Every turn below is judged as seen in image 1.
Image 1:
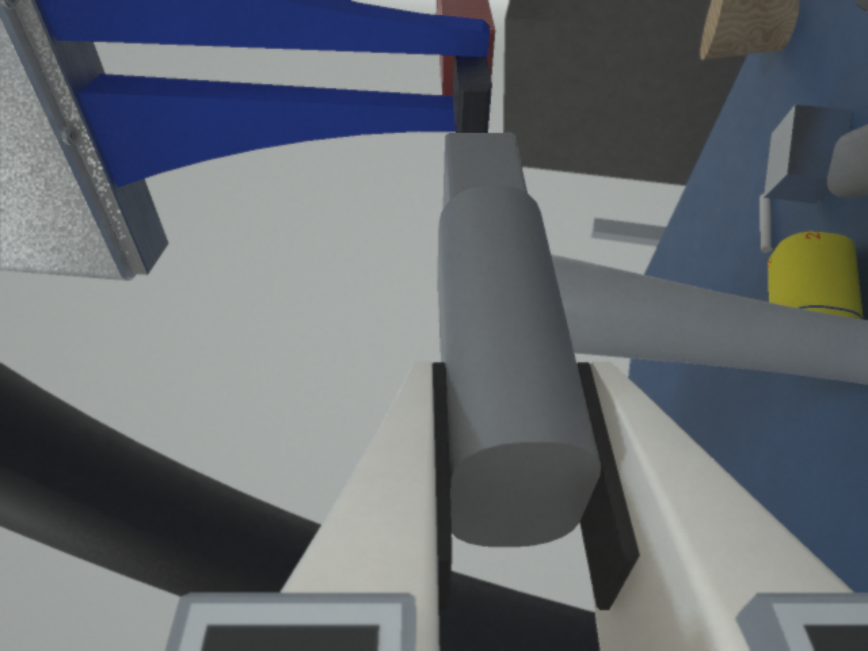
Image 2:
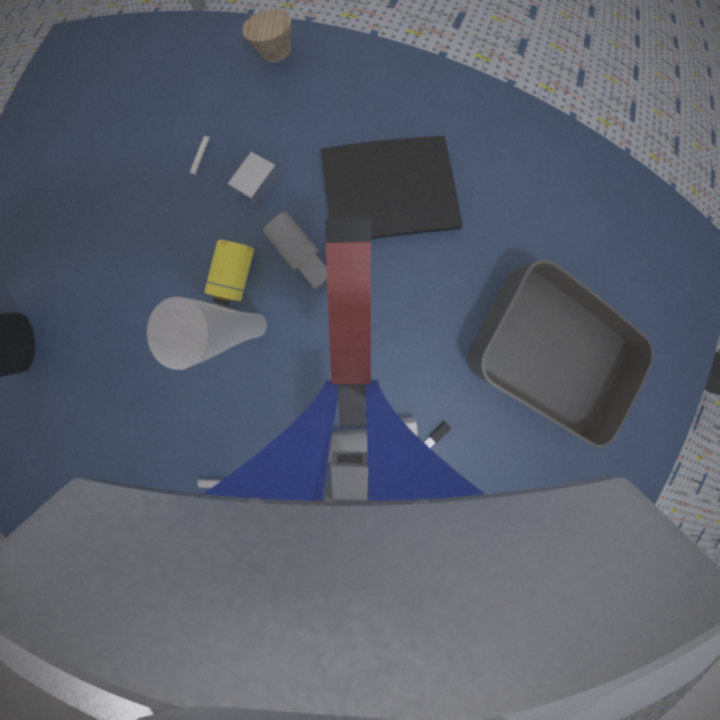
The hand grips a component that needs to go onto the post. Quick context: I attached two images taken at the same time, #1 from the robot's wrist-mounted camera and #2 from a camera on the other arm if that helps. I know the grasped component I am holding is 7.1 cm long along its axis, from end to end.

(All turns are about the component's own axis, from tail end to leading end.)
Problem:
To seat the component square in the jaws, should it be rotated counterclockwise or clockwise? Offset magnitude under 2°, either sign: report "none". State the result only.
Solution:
none
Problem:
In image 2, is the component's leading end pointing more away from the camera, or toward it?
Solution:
toward
